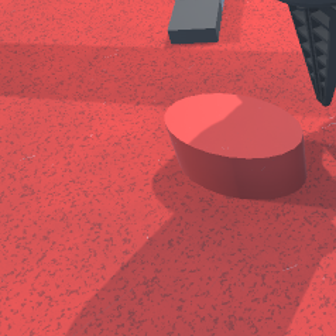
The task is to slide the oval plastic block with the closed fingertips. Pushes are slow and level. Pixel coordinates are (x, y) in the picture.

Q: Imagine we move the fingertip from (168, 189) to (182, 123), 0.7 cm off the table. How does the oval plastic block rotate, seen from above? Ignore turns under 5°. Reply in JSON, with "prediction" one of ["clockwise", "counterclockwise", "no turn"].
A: {"prediction": "clockwise"}

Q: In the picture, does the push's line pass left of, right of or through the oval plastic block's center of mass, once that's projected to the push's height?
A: Left of it

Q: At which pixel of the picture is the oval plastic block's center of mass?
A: (237, 145)

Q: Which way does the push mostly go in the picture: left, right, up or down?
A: up
